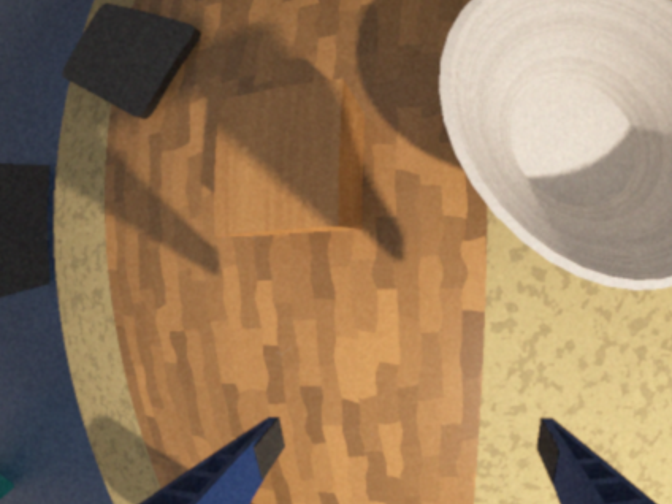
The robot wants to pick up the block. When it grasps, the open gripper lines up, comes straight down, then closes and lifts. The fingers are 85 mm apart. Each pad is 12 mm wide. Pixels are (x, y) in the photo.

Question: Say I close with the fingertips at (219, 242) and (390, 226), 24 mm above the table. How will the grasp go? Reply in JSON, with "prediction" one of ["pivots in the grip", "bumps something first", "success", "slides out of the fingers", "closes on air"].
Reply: {"prediction": "success"}
